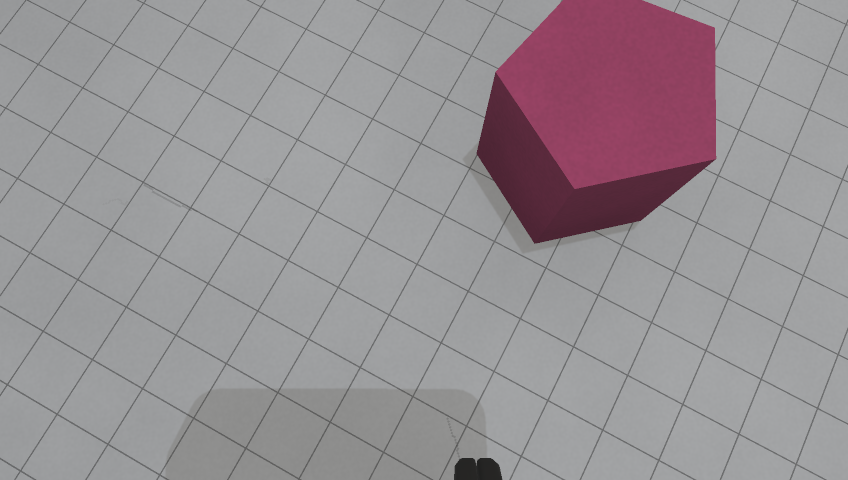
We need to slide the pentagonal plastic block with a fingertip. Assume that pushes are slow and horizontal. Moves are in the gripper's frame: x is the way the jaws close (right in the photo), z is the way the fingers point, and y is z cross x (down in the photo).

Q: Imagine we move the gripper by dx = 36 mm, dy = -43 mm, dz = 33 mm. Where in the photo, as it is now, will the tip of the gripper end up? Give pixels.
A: (662, 168)

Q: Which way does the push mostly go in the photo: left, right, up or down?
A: up

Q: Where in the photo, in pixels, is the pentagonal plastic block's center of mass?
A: (588, 128)

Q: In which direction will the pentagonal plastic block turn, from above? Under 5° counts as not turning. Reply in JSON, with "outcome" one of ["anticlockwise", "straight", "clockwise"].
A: {"outcome": "anticlockwise"}

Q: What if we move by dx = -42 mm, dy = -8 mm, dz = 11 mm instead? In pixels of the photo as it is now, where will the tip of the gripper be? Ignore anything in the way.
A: (241, 393)
